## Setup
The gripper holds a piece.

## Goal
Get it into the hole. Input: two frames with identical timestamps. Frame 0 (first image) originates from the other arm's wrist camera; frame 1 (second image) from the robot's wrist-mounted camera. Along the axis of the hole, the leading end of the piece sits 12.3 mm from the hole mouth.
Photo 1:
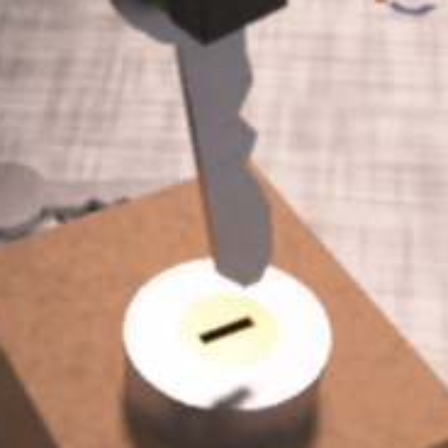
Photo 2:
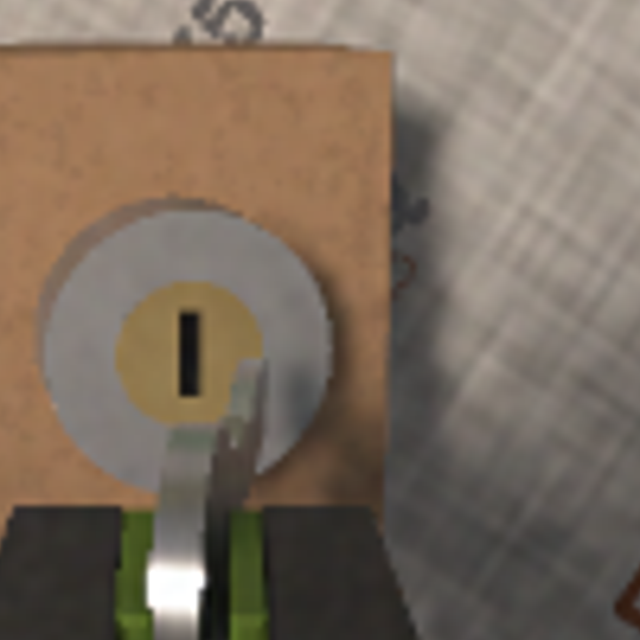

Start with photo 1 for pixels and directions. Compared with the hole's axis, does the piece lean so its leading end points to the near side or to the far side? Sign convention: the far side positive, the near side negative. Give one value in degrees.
-11
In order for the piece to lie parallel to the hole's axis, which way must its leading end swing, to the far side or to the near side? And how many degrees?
far side, 11°
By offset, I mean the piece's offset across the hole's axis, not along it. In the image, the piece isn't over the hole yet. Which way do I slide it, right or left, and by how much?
Left, 2.0 mm
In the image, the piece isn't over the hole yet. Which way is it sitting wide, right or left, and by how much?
Right, 2.0 mm
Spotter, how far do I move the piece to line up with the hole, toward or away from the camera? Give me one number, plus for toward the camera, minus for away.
-3.0 mm
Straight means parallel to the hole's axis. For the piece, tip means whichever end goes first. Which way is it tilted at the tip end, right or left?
right
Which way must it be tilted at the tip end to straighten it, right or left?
left
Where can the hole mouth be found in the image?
(226, 330)
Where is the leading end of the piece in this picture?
(249, 282)
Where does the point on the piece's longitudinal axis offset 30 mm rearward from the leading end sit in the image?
(212, 47)
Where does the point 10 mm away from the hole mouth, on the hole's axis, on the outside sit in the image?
(233, 277)
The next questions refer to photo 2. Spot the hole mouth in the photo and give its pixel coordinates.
(189, 354)
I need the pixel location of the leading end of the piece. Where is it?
(256, 383)
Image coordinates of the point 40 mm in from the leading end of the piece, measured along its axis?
(198, 574)
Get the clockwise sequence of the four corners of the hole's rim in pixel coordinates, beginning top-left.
(177, 311), (202, 310), (202, 397), (177, 398)
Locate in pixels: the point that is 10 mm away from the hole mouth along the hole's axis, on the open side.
(210, 377)
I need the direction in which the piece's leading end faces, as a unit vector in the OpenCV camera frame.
[0.13, -0.34, 0.93]
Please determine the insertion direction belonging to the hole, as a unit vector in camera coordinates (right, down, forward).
[-0.18, -0.25, 0.95]
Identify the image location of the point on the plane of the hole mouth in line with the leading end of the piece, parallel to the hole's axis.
(228, 354)
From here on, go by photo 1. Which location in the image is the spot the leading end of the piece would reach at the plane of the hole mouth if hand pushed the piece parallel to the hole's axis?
(239, 349)
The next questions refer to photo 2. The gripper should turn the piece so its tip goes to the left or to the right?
So the tip goes to the left.
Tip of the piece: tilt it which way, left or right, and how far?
17° to the left
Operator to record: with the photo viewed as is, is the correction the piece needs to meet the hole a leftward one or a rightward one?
Leftward
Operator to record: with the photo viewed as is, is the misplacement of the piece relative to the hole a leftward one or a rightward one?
Rightward
